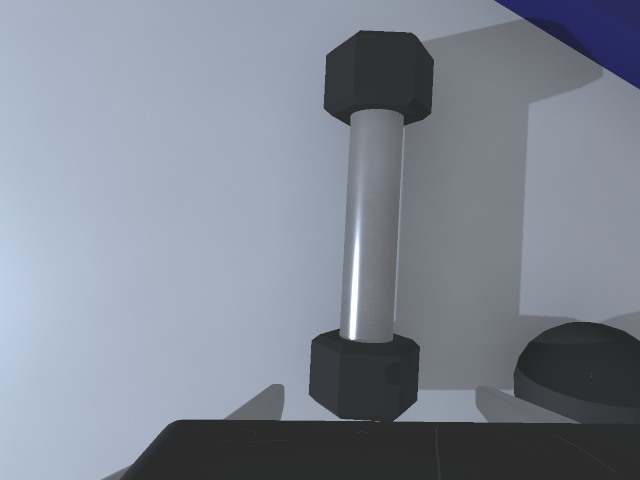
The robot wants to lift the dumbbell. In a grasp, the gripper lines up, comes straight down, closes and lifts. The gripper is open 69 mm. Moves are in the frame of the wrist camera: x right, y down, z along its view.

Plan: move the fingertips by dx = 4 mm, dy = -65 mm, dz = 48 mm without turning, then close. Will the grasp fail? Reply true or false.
false

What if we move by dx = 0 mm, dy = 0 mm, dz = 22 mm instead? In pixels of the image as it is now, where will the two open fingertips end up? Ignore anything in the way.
(288, 376) and (456, 377)

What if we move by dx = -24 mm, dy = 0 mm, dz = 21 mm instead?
(231, 376) and (399, 378)

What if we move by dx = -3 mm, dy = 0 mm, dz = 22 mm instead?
(281, 376) and (449, 377)

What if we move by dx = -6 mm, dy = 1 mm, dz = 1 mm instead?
(268, 396) and (457, 398)
